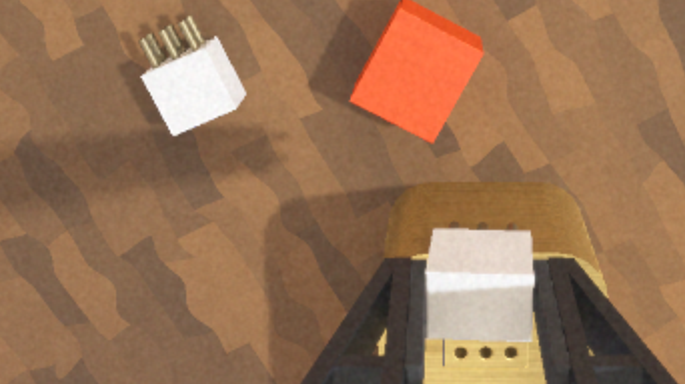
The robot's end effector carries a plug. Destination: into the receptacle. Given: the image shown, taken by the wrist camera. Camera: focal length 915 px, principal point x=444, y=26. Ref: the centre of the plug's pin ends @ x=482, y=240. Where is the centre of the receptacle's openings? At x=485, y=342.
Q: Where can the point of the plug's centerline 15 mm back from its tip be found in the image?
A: x=480, y=282
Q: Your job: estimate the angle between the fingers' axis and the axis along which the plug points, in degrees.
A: 4
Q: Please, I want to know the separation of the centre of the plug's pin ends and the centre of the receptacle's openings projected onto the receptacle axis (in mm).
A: 17.4
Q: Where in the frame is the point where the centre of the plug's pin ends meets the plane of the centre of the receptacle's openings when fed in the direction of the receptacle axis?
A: x=479, y=200
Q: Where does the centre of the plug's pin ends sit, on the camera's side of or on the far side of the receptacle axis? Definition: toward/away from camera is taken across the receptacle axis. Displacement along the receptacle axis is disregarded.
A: Camera's side
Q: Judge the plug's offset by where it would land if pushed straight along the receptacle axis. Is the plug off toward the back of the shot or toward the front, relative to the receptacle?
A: Toward the front
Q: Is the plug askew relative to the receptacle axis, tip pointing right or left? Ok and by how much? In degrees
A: 4° right
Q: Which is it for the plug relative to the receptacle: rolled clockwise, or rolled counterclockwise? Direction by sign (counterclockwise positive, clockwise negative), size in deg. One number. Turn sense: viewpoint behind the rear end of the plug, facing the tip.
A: 0
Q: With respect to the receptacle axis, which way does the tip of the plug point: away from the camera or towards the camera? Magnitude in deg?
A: 0°
